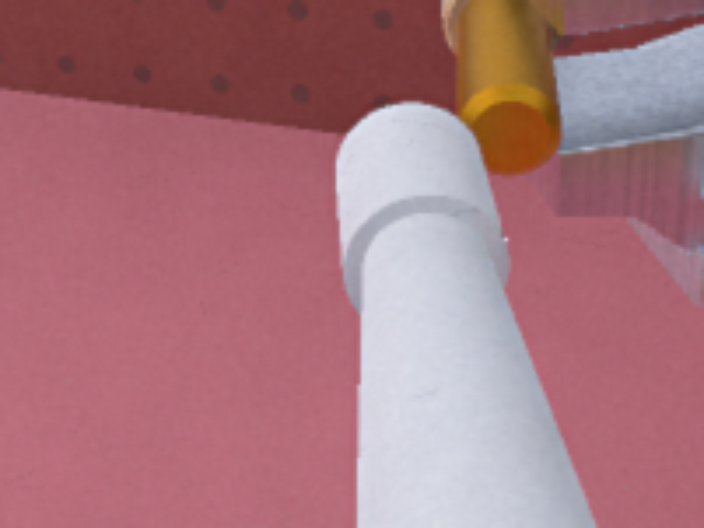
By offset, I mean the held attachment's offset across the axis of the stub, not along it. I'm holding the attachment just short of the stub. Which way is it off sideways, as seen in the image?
Left.
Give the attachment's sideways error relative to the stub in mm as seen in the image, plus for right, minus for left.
-10 mm
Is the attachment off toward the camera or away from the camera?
away from the camera
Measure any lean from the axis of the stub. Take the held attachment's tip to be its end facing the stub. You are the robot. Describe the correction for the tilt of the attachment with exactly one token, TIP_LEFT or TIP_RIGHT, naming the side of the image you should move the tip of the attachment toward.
TIP_RIGHT
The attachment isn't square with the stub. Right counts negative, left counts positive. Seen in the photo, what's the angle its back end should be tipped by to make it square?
6°
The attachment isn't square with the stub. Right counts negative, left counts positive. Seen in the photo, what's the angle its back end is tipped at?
-6°
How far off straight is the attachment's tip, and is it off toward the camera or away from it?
4°, away from the camera
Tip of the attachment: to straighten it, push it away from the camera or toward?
Toward
